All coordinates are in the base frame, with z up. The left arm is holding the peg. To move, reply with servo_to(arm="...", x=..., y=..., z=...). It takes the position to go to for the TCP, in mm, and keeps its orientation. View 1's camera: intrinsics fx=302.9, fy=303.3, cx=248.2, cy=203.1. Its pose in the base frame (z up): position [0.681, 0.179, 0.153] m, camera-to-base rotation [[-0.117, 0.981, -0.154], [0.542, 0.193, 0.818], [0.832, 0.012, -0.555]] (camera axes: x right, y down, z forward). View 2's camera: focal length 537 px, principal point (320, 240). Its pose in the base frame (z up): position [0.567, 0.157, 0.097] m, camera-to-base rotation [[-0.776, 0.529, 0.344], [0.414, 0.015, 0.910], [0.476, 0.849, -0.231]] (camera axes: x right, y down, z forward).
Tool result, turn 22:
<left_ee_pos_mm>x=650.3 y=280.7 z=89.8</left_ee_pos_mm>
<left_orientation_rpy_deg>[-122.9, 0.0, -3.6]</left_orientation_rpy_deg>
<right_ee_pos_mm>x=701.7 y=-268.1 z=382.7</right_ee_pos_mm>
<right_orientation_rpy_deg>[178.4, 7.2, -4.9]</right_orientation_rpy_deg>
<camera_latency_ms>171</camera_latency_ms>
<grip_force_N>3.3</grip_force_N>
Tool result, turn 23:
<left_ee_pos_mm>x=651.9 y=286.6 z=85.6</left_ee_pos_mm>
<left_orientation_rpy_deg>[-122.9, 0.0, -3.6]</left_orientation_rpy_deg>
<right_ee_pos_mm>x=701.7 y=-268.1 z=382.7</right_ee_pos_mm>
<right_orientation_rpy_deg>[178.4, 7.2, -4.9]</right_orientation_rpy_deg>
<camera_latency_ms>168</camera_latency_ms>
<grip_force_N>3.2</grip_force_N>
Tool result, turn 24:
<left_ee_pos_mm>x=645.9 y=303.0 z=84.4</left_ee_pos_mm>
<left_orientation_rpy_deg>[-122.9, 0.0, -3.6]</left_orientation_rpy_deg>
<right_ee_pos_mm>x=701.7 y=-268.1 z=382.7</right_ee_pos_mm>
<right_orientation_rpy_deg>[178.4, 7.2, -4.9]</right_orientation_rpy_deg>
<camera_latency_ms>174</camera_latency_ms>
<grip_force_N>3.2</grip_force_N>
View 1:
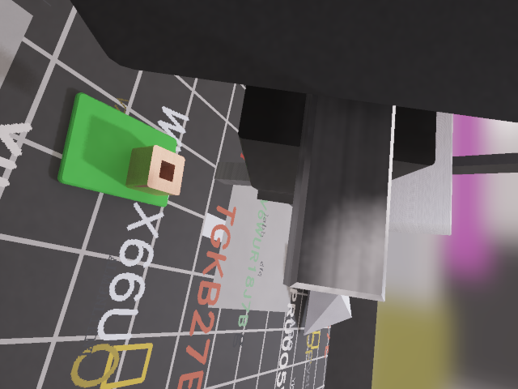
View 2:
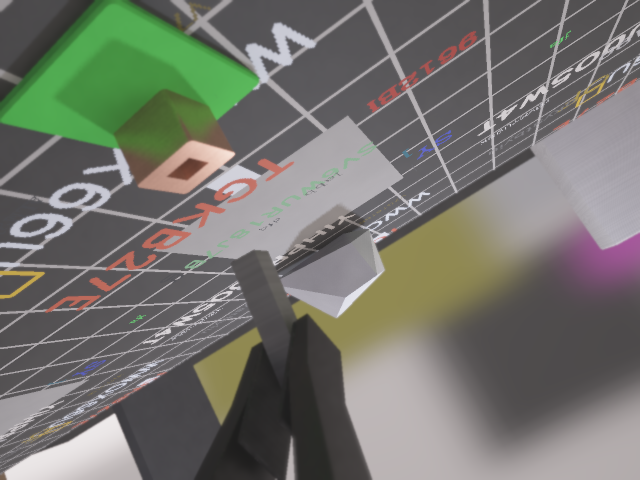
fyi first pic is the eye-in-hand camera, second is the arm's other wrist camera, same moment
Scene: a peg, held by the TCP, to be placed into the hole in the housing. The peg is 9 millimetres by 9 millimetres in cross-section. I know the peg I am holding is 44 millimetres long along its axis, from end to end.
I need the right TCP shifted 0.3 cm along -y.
servo_to(arm="right", x=701.7, y=-271.1, z=382.7)

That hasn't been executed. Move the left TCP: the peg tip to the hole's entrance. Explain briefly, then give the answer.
Now at x=645.9 y=303.0 z=84.4
Move by x=0.0 y=-9.0 z=-31.0
x: 645.9 + 0.0 = 645.9
y: 303.0 - 9.0 = 294.0
z: 84.4 - 31.0 = 53.4
Answer: servo_to(arm="left", x=645.9, y=294.0, z=53.4)
